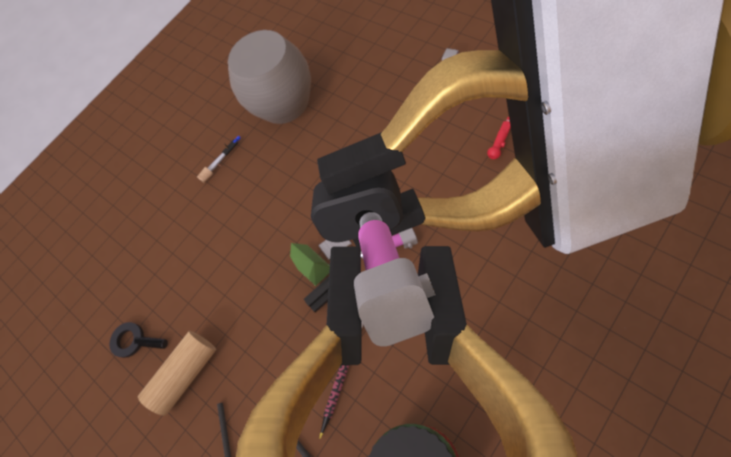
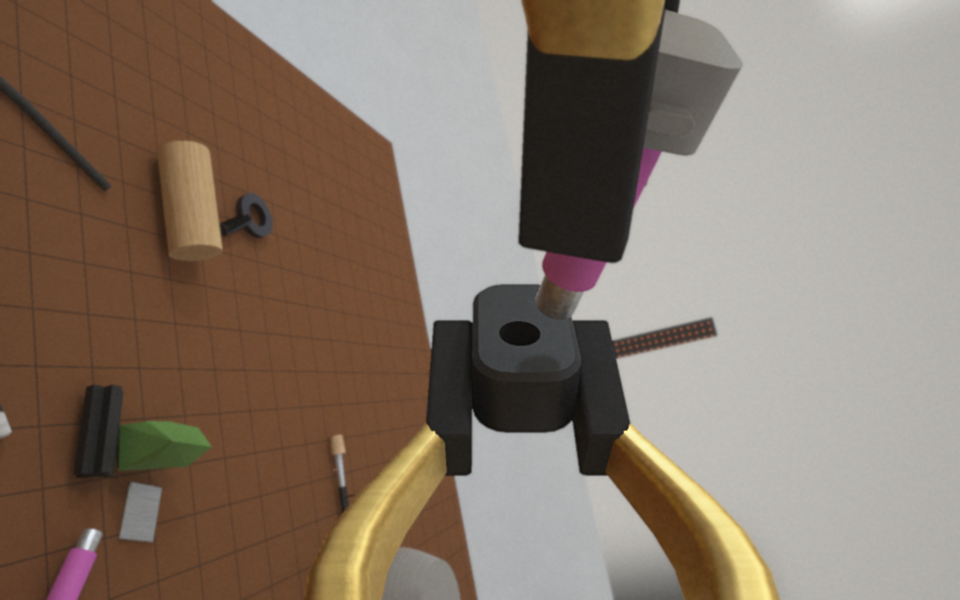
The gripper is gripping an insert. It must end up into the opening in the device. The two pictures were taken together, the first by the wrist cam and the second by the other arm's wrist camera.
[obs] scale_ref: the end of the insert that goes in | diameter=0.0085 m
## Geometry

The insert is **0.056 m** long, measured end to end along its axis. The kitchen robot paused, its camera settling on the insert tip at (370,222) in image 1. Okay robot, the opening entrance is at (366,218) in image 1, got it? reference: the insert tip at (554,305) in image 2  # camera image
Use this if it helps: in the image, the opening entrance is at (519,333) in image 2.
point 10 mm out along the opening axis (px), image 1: (366,235)
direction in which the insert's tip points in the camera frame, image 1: [-0.12, -0.46, 0.88]
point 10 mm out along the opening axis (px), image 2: (521,295)
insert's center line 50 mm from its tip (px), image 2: (657,74)
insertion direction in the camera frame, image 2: [0.00, 0.83, 0.56]
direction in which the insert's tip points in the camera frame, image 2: [-0.22, 0.69, 0.69]
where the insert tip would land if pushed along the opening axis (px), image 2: (551,344)
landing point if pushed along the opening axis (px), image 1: (370,204)

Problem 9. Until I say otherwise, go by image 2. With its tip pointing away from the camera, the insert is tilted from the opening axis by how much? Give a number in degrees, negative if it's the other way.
9

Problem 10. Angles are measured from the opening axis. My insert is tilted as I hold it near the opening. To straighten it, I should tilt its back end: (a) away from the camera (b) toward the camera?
a

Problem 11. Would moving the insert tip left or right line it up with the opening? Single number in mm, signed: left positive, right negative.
7

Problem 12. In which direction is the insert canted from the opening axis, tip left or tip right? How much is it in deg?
left, 14°

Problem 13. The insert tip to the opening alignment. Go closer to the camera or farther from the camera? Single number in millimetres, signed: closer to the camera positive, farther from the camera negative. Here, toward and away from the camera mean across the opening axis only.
-3

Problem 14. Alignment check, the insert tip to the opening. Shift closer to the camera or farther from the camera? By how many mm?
farther, 3 mm

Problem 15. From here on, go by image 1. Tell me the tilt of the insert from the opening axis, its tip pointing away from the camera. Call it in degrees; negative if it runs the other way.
15

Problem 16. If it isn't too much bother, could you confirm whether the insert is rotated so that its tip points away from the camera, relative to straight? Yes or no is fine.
Yes

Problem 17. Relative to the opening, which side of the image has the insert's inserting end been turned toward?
Left

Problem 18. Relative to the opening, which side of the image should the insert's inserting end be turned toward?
Right
